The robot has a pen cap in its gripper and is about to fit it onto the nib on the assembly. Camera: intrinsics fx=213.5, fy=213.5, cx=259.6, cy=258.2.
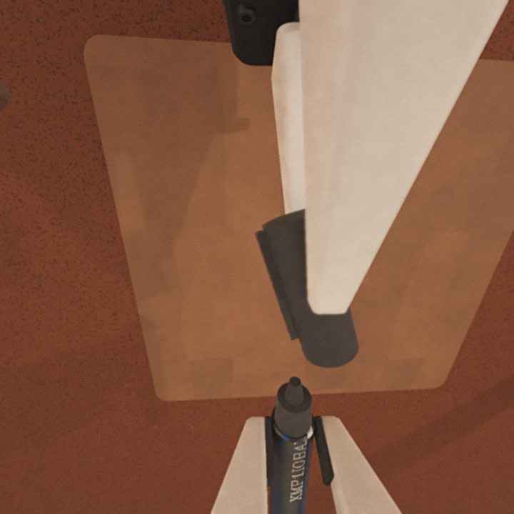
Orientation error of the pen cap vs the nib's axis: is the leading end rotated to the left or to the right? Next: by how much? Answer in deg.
right, 17.7 deg
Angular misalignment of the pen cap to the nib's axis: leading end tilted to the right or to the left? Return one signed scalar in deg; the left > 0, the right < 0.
-17.7
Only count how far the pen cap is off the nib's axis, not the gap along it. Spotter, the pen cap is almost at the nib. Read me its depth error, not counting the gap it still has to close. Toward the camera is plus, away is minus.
-3.8 mm
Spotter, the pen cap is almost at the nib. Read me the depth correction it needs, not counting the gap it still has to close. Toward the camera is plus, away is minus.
+3.8 mm
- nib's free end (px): (295, 381)
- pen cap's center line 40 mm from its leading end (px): (294, 221)
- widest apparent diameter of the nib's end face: 12 px
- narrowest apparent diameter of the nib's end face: 10 px
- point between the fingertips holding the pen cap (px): (310, 283)
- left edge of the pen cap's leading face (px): (303, 347)
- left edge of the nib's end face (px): (289, 379)
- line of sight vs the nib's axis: 43.0 deg
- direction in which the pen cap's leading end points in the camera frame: [0.31, 0.91, 0.27]
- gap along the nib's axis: 12.8 mm
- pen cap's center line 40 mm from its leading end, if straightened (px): (345, 214)
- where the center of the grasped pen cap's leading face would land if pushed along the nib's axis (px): (325, 378)
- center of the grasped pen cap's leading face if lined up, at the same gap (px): (297, 348)
